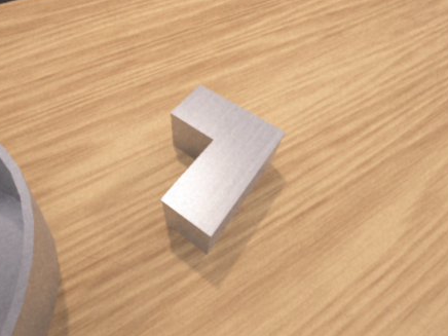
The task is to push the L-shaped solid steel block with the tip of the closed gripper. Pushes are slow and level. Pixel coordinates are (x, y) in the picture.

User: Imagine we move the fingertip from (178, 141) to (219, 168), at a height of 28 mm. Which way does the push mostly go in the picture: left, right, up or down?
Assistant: right

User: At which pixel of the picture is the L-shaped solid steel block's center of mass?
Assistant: (218, 161)

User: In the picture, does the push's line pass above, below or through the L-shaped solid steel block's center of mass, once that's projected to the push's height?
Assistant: Below it

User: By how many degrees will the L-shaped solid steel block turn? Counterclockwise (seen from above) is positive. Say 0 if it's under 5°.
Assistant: 19
